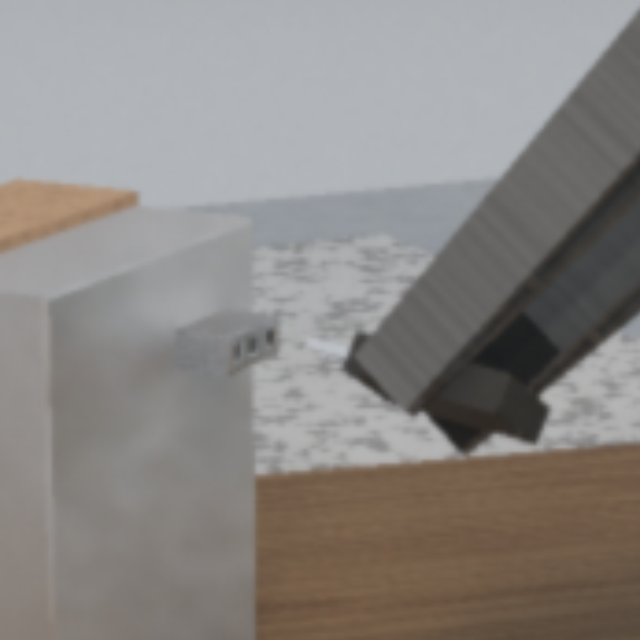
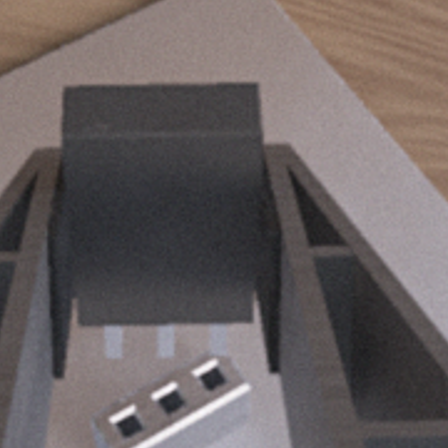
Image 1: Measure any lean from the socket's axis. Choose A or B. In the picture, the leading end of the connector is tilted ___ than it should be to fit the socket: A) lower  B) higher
B
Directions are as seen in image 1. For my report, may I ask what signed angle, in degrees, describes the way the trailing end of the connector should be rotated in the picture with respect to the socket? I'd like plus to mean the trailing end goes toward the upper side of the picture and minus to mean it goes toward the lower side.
+7.7°
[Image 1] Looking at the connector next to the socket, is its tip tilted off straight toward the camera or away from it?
Its tip is tilted off away from the camera.
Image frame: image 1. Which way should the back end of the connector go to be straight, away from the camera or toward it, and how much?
Away from the camera, 3.7 degrees.
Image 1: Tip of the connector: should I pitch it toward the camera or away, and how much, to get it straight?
Toward, 3.7°
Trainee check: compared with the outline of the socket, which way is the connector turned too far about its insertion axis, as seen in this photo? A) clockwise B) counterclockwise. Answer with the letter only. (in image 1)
A
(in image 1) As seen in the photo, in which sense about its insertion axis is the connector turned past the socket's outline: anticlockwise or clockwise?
clockwise
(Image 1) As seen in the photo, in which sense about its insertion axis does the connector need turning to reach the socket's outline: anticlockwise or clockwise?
anticlockwise
